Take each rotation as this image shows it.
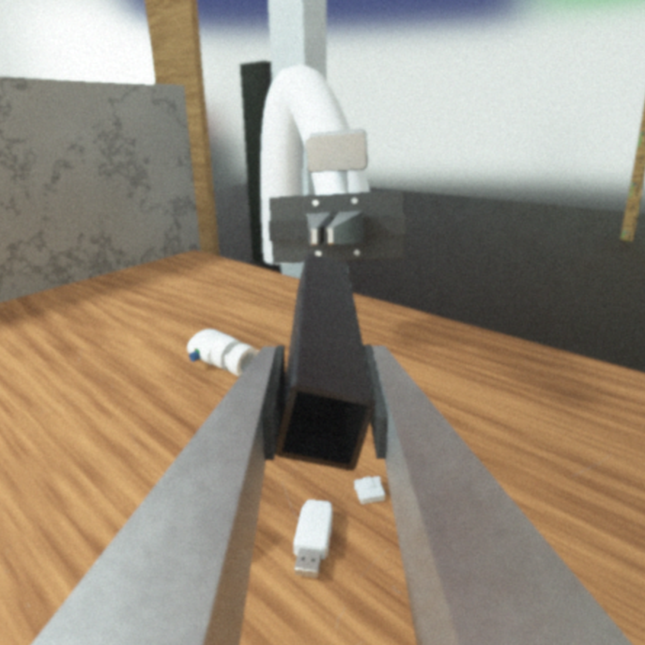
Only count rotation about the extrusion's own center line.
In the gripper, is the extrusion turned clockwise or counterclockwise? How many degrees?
14° clockwise
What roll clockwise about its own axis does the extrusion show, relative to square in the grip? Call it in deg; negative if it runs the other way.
+14
